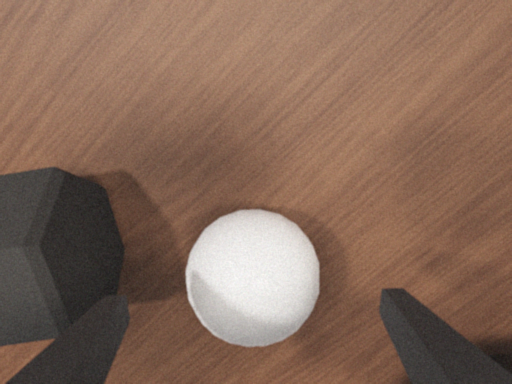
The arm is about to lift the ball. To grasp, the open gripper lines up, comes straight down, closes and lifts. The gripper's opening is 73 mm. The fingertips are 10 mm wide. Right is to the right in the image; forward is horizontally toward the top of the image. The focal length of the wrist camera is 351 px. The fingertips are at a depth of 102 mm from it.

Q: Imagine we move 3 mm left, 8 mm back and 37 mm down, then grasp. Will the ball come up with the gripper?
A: Yes.

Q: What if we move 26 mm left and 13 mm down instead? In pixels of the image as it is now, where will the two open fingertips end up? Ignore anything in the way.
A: [61, 282] and [287, 276]

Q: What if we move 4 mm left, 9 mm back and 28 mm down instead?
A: [146, 280] and [341, 274]
